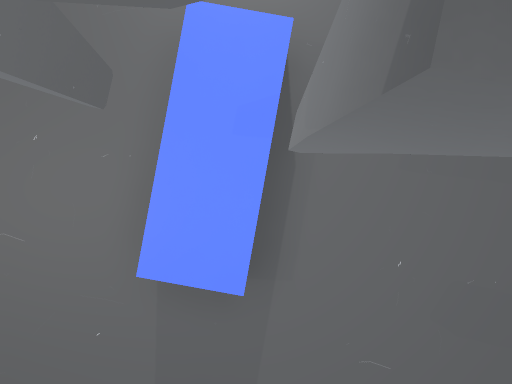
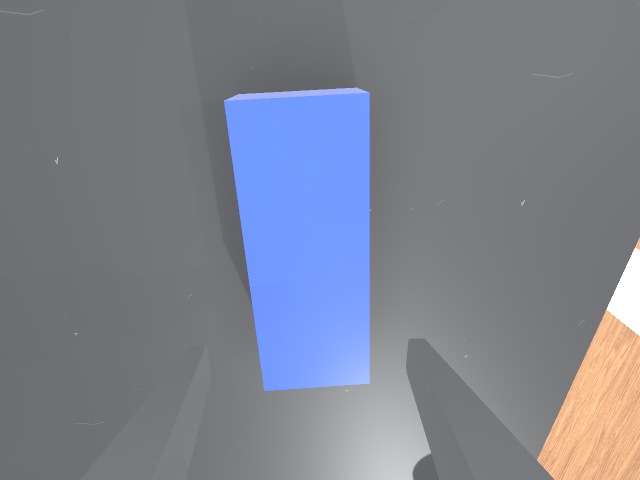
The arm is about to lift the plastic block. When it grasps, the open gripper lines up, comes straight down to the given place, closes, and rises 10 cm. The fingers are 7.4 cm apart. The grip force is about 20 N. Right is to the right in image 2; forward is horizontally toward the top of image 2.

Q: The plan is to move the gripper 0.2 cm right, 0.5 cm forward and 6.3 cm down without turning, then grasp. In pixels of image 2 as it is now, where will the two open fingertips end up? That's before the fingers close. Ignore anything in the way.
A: [239, 267] and [382, 263]

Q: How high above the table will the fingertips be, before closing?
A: 4.6 cm

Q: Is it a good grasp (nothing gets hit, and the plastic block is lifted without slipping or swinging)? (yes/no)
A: no

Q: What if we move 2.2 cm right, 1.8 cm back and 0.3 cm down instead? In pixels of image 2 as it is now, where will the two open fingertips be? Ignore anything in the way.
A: [271, 390] and [454, 383]

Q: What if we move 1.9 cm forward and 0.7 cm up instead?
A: [198, 329] and [416, 322]
